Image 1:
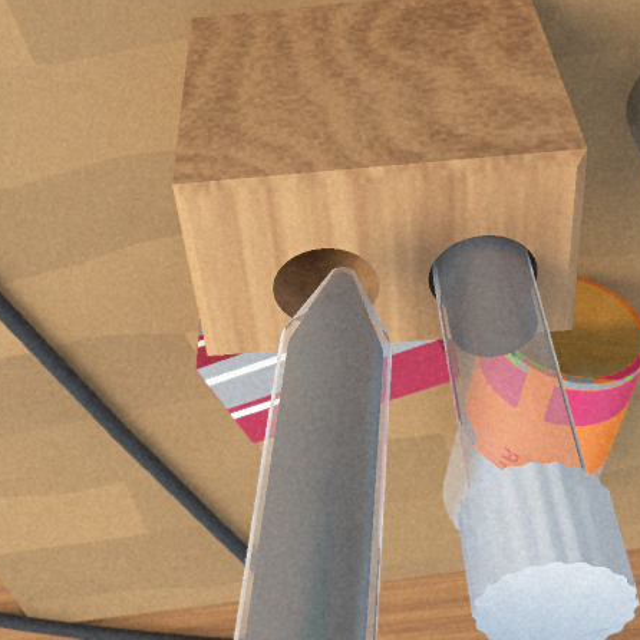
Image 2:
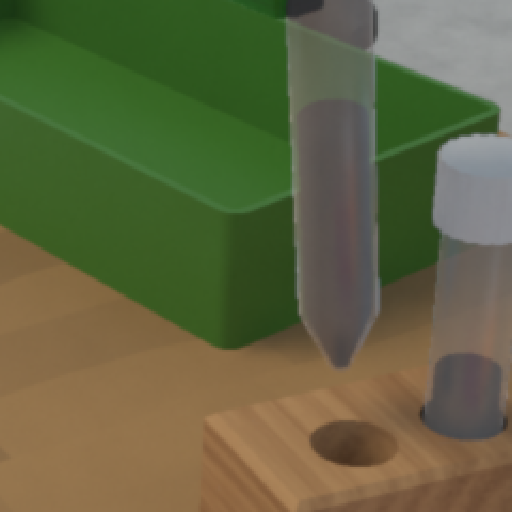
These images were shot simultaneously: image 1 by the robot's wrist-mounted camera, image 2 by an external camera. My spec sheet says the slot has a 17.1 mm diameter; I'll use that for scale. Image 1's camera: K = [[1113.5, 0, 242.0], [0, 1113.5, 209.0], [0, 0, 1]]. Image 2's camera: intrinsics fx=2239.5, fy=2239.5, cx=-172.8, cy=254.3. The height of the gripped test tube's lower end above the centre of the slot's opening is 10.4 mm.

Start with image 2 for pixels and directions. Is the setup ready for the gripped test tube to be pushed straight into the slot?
No. Swing the gripped test tube's tail end 5 degrees to the right and 6 degrees further from the camera, pivoting on its tip. Shift the gripped test tube 3.8 mm to the right and 11.7 mm nearer to the camera. Then push it straight in.
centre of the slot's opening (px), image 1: (326, 288)
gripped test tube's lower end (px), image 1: (343, 276)
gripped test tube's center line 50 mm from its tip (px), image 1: (310, 588)
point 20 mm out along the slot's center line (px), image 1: (331, 381)
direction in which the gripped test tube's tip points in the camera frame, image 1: [0.14, -0.66, 0.74]
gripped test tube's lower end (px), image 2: (340, 366)
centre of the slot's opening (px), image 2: (353, 443)
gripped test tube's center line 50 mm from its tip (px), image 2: (333, 152)
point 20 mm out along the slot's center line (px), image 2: (360, 356)
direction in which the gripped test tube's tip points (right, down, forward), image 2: [0.15, 0.83, 0.53]
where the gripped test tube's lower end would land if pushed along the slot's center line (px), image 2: (336, 410)
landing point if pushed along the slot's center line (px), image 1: (339, 230)
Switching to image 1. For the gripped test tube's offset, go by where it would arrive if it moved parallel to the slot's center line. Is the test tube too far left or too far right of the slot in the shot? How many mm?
Right, 2.7 mm
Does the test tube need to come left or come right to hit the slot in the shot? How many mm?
Left, 2.7 mm
